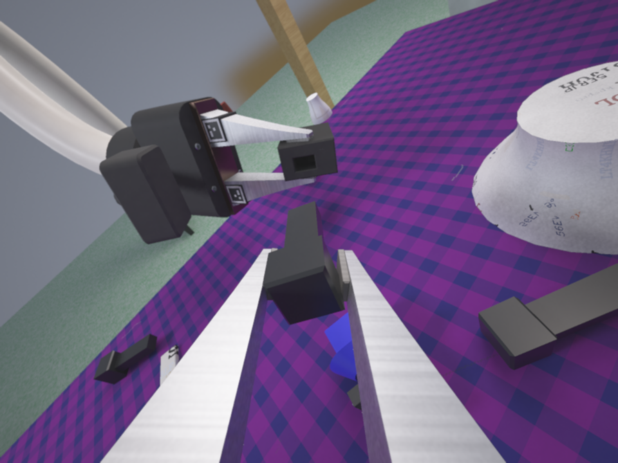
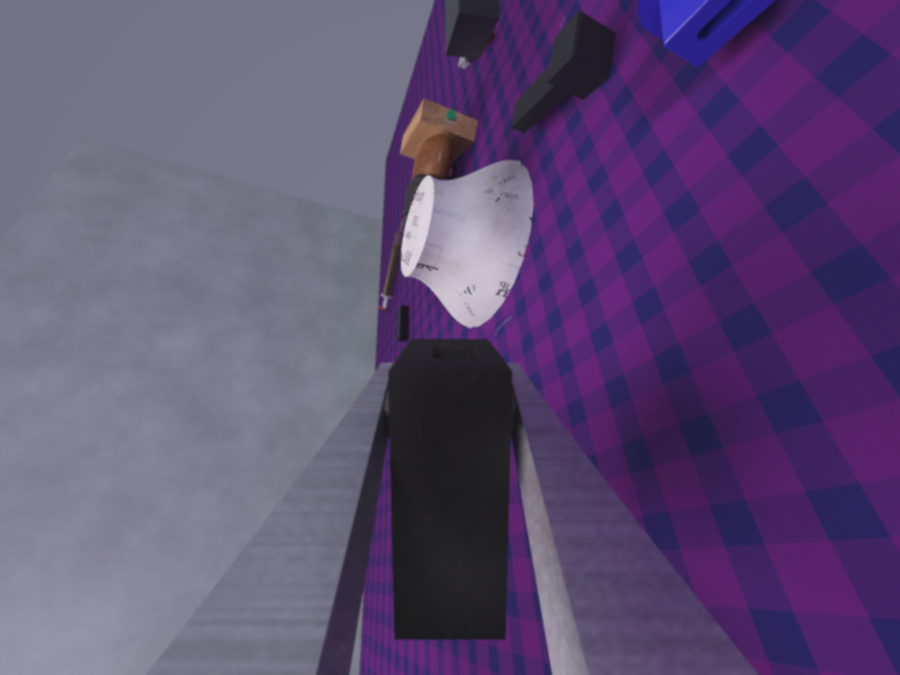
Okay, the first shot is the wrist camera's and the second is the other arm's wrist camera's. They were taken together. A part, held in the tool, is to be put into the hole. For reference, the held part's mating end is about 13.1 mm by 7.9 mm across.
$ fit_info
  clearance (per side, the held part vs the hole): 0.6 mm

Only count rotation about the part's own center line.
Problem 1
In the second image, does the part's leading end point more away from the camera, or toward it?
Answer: toward
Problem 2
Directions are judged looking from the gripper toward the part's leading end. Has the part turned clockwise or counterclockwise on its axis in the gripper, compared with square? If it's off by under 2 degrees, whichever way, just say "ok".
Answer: counterclockwise
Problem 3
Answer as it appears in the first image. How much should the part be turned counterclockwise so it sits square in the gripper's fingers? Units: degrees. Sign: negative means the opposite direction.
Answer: -22
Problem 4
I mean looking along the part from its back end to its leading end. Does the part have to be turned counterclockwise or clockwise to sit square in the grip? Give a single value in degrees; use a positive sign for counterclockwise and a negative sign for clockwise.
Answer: -22
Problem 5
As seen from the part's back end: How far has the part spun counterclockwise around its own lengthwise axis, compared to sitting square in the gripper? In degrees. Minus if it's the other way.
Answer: +22
